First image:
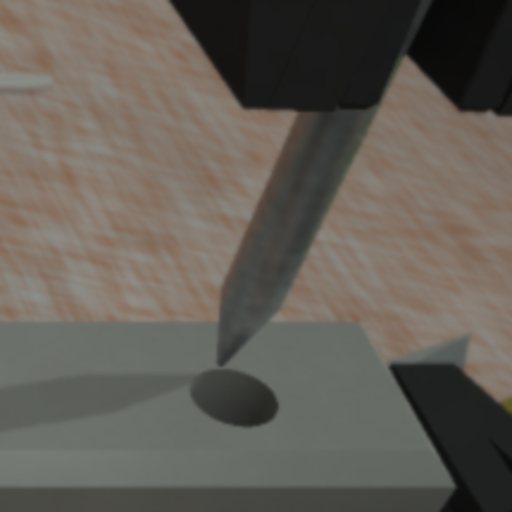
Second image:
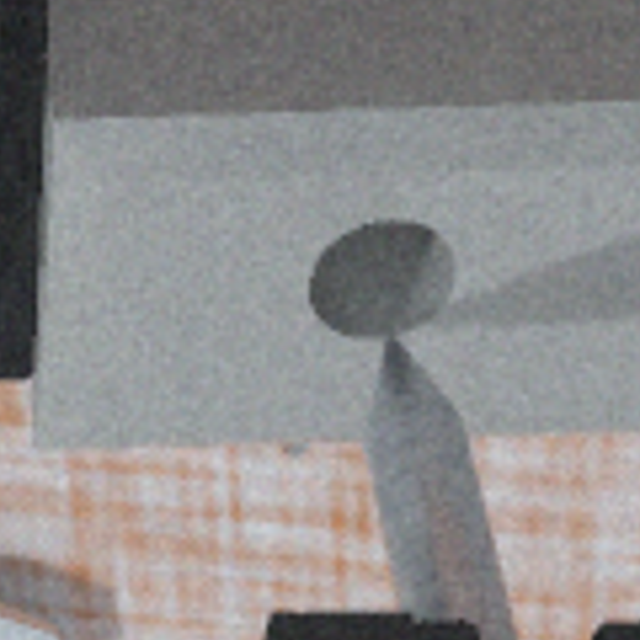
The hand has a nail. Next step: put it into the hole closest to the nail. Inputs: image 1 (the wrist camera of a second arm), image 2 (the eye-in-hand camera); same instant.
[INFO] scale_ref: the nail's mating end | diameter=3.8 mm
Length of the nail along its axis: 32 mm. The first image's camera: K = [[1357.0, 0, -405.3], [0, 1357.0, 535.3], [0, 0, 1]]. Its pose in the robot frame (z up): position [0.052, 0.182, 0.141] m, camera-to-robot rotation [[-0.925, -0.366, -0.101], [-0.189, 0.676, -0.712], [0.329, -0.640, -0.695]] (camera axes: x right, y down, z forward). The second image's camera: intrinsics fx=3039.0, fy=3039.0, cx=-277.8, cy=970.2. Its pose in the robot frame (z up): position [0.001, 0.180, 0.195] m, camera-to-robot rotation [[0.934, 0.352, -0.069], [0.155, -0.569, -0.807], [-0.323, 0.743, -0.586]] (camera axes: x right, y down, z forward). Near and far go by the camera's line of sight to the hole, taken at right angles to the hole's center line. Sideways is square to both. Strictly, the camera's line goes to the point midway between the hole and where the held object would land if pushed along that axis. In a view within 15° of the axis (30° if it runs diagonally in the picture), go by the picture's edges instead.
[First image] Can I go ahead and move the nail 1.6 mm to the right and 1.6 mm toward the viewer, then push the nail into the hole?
Yes. It's already straight, so go ahead.
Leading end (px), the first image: (220, 363)
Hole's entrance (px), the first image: (233, 397)
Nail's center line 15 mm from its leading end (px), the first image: (311, 166)
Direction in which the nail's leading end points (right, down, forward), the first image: [0.00, 0.66, 0.75]
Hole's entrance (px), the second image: (382, 280)
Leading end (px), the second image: (392, 343)
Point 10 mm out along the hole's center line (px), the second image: (423, 451)
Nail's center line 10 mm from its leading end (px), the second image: (432, 516)
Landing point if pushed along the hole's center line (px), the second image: (388, 327)
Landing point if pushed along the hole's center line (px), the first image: (215, 374)
